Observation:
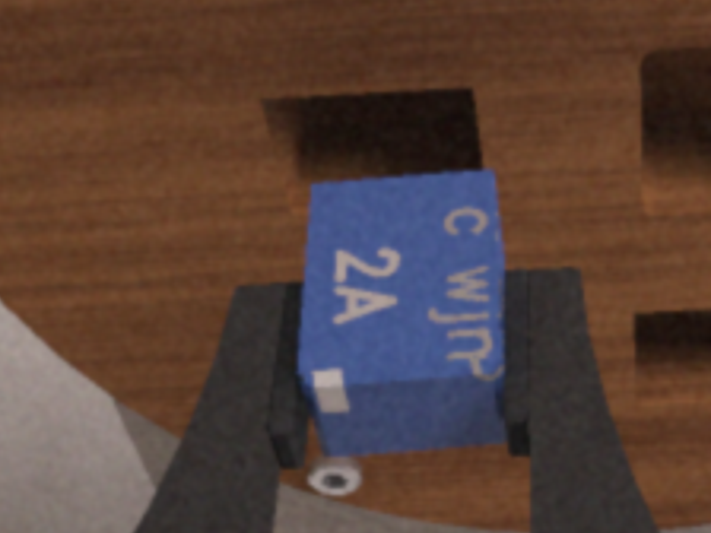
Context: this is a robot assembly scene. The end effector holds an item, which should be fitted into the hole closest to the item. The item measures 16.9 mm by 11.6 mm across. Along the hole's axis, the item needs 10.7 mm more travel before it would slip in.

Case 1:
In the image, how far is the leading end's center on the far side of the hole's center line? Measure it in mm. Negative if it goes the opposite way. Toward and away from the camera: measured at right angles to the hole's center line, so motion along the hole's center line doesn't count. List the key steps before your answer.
Leading end at (411, 215), hole at (378, 153)
Gap along the axis ≈ 10.7 mm
Pushed straight in, it lands at (415, 140)
Its miss has a component of 15.7 px towards the camera
Scale that way ≈ 7.46 px/mm
Offset = 15.7 / 7.46 = 2.1 mm
Final answer: -2.1

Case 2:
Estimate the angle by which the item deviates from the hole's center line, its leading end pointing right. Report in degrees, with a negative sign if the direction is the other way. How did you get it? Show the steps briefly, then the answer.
Leading end at (411, 215)
20 mm back along its center line: (409, 374)
If it were straight, that would be at (401, 375)
The difference has a component of 7.9 px right
At about 11.54 px/mm, that's 7.9 / 11.54 = 0.7 mm
Its rear end leans asin(0.7 / 20) = 2° that way, so its leading end points left
Final answer: -2

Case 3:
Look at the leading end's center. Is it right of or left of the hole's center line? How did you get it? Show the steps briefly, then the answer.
Leading end at (411, 215), hole at (378, 153)
Gap along the axis ≈ 10.7 mm
Pushed straight in, it lands at (415, 140)
Its miss has a component of 36.1 px right
Scale that way ≈ 9.96 px/mm
Offset = 36.1 / 9.96 = 3.6 mm
Final answer: Right

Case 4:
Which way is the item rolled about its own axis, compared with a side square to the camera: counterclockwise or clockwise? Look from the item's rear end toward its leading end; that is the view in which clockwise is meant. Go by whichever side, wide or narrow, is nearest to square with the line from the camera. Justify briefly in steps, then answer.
Across its leading end, its midline runs from (333, 221) to (489, 208)
Square to the camera, that would run from (332, 213) to (489, 216)
So it's rolled about 8° counterclockwise
Final answer: Counterclockwise
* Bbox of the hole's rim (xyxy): [259, 86, 488, 214]
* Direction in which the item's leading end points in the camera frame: [-0.07, -0.77, 0.64]
